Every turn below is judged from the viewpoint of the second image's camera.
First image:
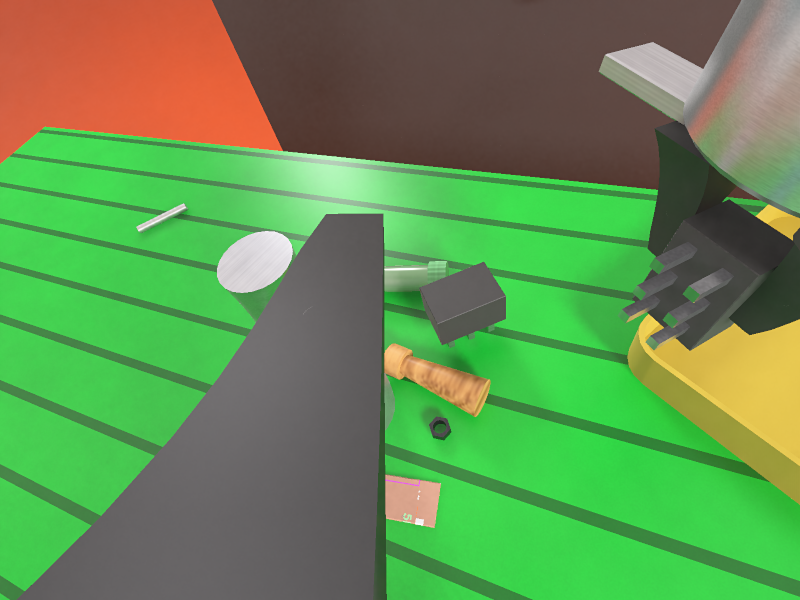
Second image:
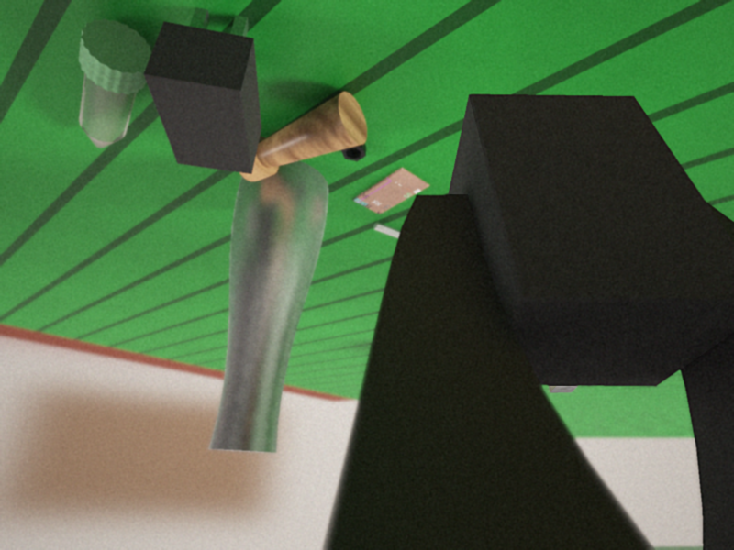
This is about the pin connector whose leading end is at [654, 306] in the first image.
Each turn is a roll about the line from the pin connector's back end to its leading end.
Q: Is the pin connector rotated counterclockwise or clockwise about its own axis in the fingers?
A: clockwise
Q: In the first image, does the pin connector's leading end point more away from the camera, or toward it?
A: toward
